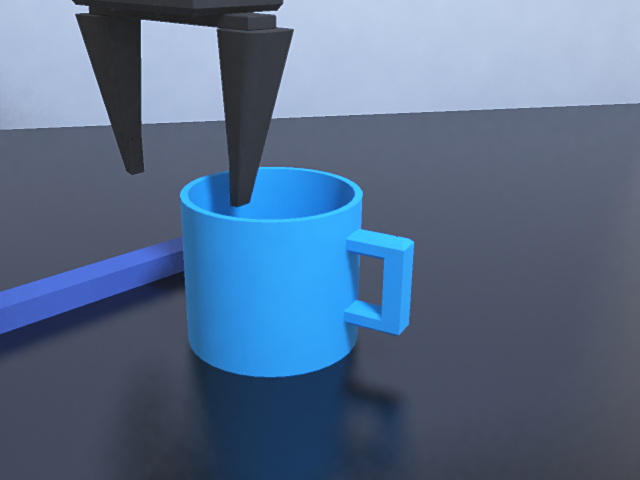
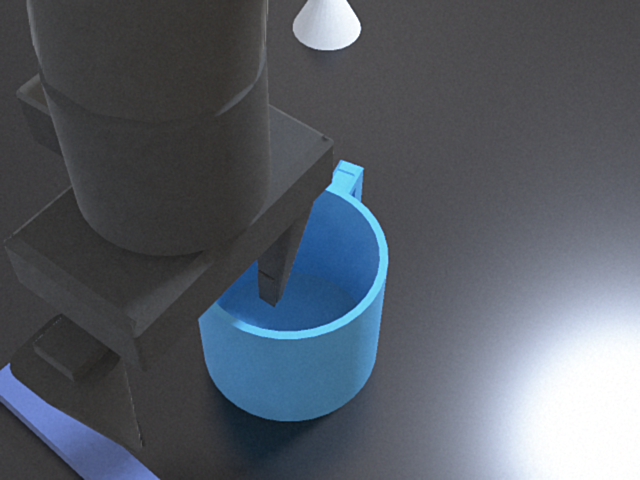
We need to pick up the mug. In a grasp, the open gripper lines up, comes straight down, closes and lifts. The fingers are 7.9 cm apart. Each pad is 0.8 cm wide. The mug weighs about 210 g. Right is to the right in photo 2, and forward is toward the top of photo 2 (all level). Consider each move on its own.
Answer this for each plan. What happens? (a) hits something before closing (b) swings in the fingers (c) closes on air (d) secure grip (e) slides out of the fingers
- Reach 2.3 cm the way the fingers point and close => d
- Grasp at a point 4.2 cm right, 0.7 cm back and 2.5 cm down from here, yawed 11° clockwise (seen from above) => a
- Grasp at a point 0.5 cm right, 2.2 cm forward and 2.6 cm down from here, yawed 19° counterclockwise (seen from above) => d
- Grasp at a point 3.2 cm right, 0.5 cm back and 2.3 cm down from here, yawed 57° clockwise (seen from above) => c
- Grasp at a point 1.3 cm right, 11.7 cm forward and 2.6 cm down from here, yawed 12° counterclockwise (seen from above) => a
